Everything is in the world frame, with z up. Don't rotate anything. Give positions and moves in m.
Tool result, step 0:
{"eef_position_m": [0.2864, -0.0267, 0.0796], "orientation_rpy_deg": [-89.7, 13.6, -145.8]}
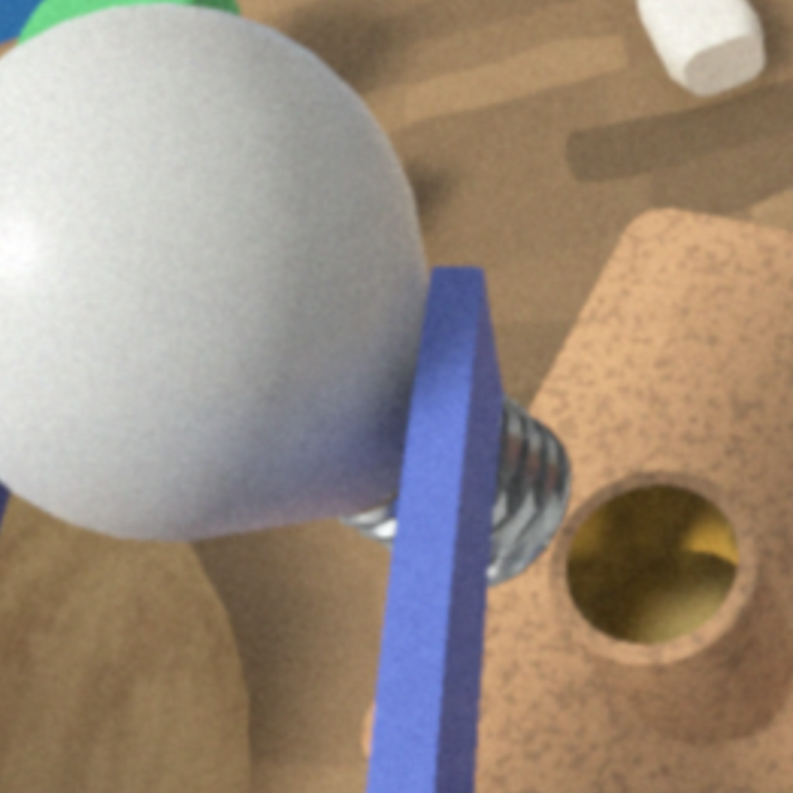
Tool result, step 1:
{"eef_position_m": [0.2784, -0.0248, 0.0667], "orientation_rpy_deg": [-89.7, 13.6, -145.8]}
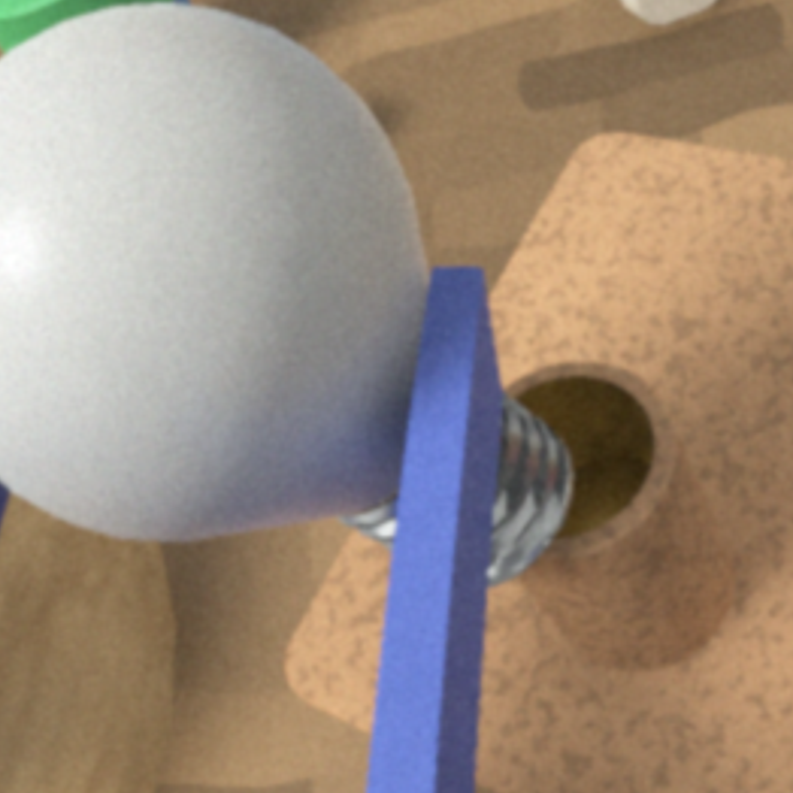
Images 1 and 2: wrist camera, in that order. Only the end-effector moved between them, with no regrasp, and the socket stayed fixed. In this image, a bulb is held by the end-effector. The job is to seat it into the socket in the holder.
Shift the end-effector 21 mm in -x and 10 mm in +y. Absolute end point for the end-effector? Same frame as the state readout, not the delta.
[0.2574, -0.0148, 0.0667]
